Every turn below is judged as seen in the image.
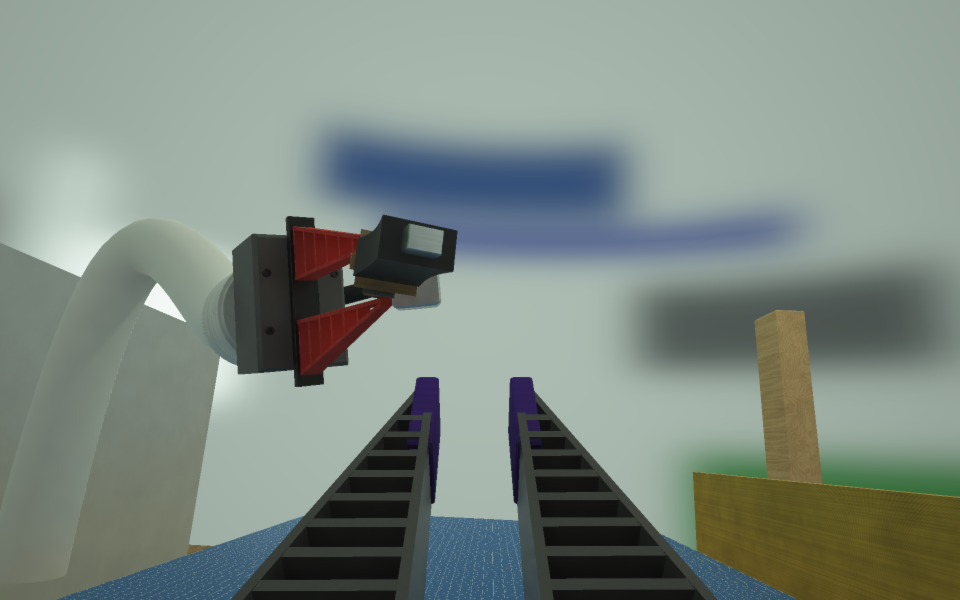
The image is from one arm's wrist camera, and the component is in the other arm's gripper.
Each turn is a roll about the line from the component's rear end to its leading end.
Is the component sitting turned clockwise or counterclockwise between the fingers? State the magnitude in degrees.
Clockwise, 11 deg
